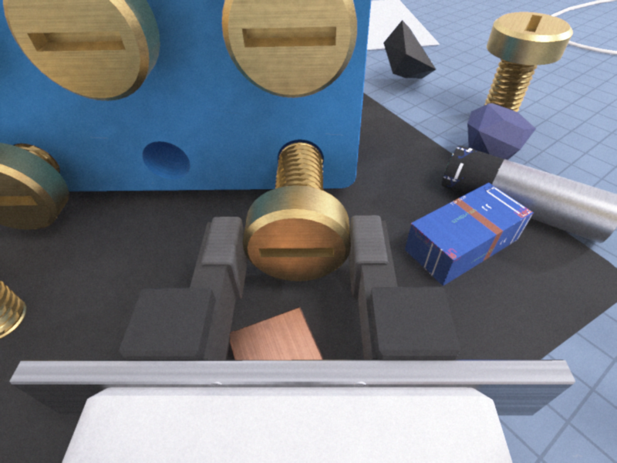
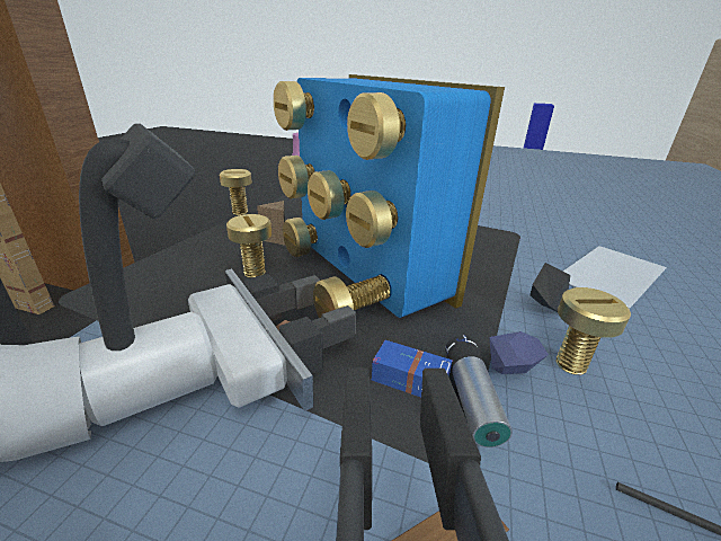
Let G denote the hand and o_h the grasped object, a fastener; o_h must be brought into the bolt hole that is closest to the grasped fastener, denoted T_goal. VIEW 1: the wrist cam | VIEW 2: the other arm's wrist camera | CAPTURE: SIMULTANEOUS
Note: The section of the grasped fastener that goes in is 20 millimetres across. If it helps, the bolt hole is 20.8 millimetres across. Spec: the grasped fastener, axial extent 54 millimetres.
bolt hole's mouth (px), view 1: (300, 159)
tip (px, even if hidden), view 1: (300, 160)
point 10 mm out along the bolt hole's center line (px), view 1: (300, 173)
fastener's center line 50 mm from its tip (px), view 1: (296, 245)
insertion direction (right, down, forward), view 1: [0.01, -0.74, 0.67]
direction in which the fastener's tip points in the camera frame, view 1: [0.01, -0.74, 0.68]
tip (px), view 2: (383, 287)
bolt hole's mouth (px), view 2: (383, 286)
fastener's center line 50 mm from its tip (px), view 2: (328, 305)
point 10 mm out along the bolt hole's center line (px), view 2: (373, 290)
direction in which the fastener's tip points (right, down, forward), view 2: [0.83, -0.24, 0.50]
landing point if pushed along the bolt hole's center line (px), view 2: (383, 287)
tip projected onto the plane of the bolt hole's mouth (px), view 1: (300, 159)
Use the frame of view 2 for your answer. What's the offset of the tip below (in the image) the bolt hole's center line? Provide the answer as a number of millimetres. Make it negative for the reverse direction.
0
